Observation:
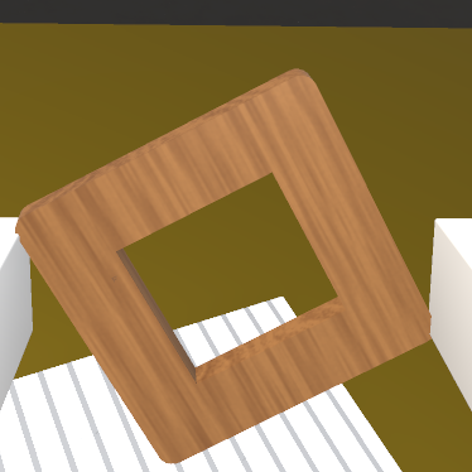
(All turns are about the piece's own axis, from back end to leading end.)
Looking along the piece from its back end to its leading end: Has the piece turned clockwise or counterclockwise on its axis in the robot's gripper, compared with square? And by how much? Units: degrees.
28 degrees counterclockwise
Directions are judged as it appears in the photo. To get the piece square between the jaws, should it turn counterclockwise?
no
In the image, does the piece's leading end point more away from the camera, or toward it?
away
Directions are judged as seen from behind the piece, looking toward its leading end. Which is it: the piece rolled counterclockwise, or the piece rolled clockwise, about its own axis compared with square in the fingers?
counterclockwise
